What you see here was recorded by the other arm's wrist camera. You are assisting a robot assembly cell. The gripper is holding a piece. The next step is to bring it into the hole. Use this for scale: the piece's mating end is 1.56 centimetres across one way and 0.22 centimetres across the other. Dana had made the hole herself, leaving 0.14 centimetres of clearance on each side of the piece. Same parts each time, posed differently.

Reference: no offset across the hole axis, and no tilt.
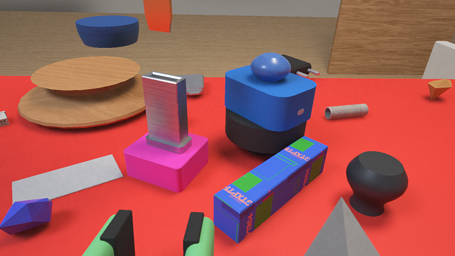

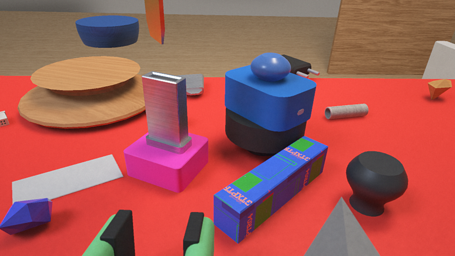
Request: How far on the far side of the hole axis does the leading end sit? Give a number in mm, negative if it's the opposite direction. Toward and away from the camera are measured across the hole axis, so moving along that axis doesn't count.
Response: -3
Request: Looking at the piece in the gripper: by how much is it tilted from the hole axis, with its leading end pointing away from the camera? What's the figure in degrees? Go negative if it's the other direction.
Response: 10
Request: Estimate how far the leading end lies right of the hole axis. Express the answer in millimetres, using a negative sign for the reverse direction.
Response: -2
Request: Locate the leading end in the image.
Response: [156, 39]

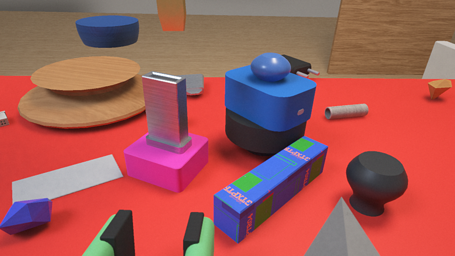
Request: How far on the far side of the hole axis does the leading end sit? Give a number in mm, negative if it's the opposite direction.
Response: -5
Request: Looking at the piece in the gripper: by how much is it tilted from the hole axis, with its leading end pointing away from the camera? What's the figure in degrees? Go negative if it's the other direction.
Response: -8
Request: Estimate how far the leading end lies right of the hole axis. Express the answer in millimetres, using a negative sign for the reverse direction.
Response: 7
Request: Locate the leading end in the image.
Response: [173, 30]
